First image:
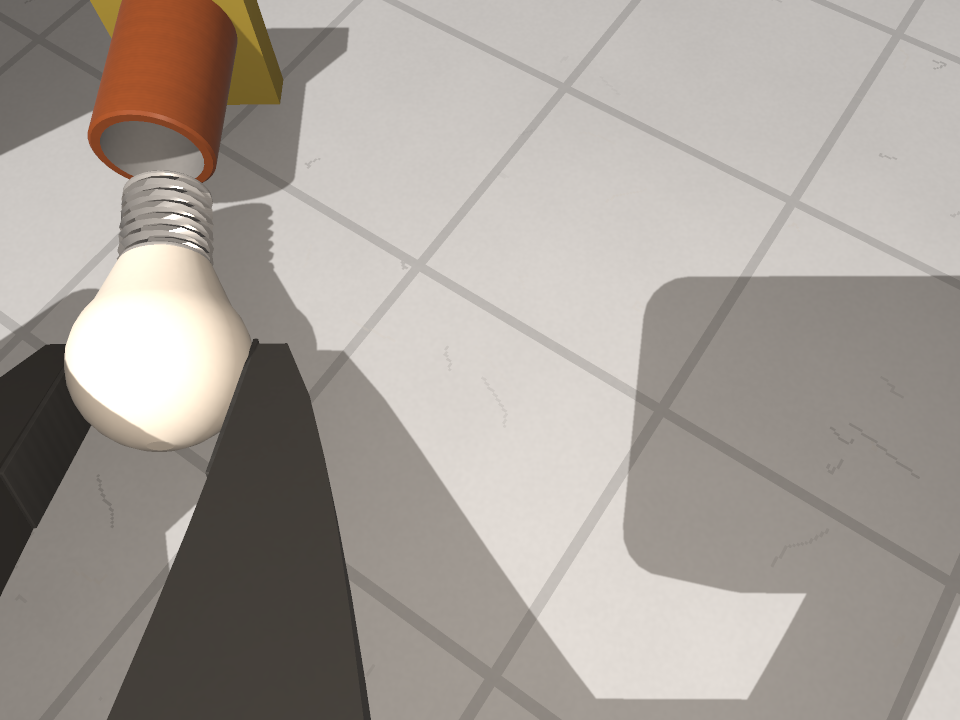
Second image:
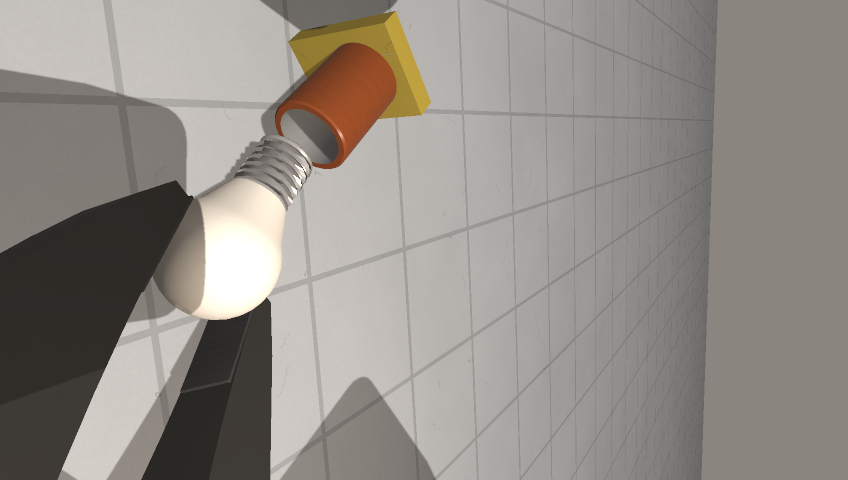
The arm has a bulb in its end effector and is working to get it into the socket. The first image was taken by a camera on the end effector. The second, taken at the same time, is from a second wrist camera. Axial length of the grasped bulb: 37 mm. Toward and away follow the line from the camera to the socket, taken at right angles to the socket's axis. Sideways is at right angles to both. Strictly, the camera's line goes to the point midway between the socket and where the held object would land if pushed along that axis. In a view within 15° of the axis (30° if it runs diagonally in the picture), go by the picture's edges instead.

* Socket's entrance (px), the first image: x=153, y=154
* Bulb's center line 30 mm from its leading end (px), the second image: x=205, y=277
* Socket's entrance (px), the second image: x=309, y=137
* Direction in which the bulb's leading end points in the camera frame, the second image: [0.36, -0.79, 0.50]
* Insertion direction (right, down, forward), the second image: [0.41, -0.70, 0.59]
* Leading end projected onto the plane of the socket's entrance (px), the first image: x=172, y=172
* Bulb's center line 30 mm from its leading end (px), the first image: x=162, y=395
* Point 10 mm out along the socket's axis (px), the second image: x=281, y=168
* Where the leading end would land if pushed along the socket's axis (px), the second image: x=297, y=143
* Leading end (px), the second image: x=287, y=154
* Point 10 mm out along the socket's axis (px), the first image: x=139, y=216
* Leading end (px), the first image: x=168, y=195
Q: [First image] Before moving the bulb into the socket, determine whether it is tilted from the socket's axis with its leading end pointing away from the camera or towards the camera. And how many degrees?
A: Away, 4°
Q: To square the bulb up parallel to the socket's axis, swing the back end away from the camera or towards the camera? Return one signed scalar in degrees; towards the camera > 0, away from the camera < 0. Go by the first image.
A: -4
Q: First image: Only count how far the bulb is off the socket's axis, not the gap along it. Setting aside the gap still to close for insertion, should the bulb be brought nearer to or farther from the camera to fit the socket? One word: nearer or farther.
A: nearer
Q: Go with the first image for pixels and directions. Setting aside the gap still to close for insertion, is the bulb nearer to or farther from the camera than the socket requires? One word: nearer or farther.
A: farther
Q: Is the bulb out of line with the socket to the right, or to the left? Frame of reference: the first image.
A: right
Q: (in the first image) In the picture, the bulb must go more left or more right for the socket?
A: More left
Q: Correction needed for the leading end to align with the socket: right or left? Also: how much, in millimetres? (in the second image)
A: Right, 1.0 mm
